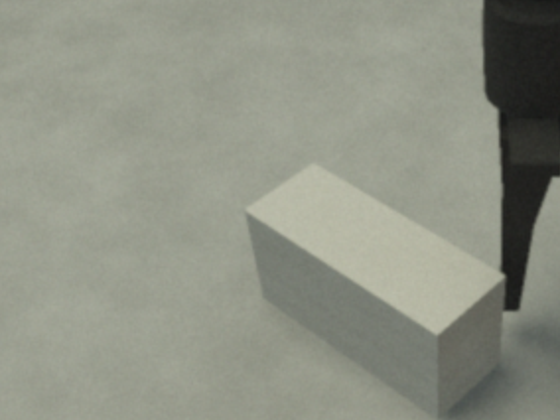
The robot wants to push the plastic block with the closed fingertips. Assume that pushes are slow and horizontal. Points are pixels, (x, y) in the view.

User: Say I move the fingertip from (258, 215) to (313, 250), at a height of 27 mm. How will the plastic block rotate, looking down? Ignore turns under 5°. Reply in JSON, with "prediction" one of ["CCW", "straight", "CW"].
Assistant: {"prediction": "straight"}
